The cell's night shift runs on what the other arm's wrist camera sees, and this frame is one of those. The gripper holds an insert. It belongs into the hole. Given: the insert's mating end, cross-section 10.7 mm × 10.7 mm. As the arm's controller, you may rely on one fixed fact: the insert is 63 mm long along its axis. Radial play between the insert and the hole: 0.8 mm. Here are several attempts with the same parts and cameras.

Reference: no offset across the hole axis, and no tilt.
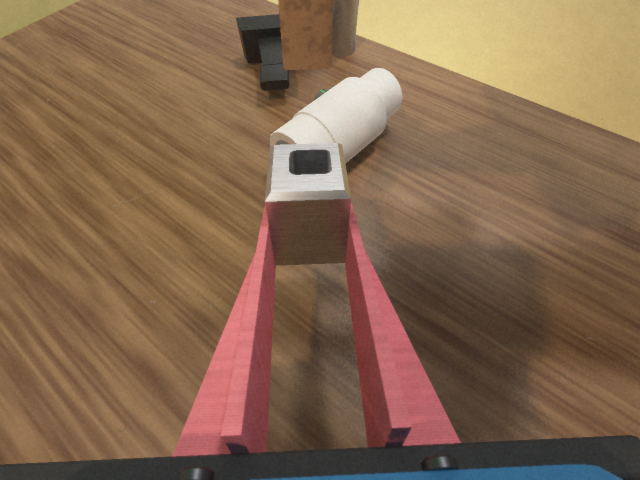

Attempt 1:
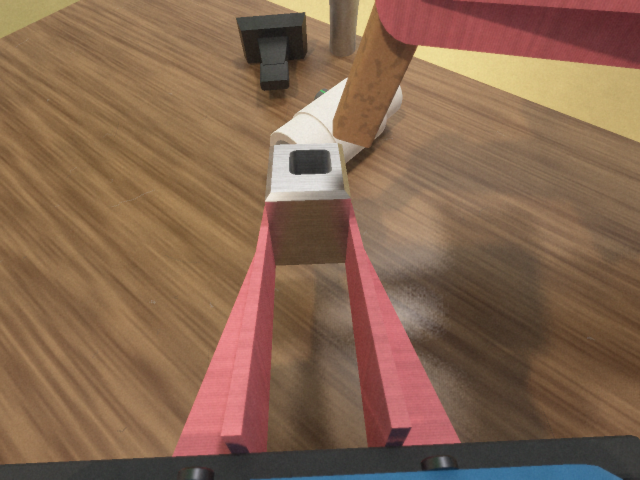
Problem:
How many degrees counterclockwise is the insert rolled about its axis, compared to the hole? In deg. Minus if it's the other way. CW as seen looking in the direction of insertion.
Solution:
-4

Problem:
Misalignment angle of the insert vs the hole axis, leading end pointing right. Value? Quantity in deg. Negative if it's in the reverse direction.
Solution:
-17

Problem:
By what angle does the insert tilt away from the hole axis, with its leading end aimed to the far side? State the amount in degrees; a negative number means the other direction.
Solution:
-2
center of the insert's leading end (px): (351, 133)
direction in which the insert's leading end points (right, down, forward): [-0.29, 0.65, 0.70]

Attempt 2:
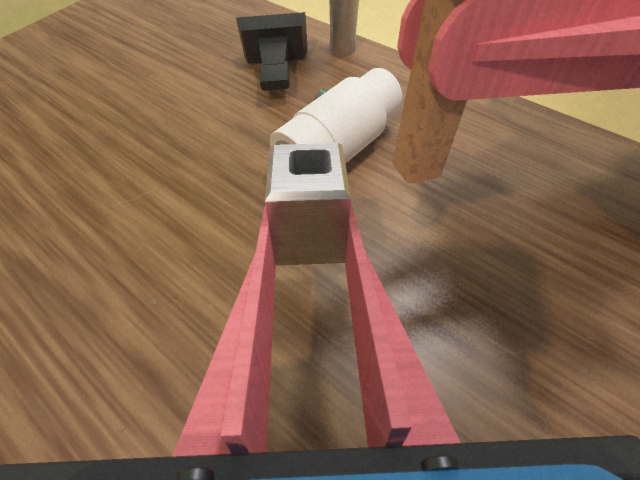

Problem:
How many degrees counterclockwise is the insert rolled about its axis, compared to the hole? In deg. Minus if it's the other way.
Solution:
15

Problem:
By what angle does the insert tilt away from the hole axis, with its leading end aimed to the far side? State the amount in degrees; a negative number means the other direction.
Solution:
2
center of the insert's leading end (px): (416, 168)
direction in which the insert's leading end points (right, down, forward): [0.01, 0.64, 0.77]

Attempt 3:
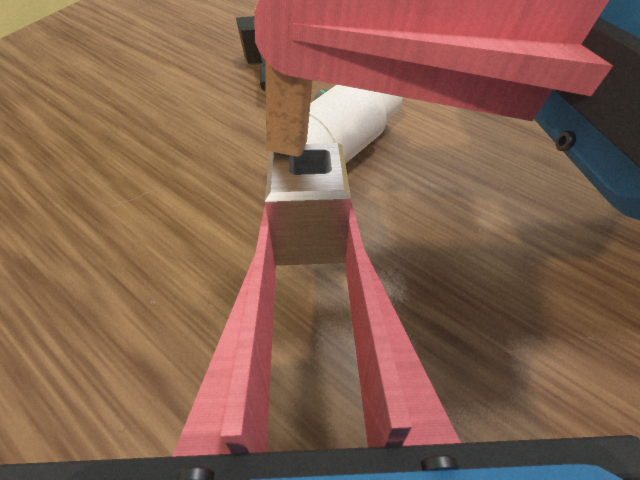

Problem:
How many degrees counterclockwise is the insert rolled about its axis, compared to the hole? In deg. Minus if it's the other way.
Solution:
-13

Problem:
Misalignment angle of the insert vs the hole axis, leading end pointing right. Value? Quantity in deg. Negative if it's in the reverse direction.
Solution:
-6

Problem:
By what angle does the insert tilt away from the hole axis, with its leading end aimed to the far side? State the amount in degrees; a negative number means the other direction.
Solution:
1
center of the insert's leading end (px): (287, 144)
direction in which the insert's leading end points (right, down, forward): [-0.10, 0.65, 0.75]
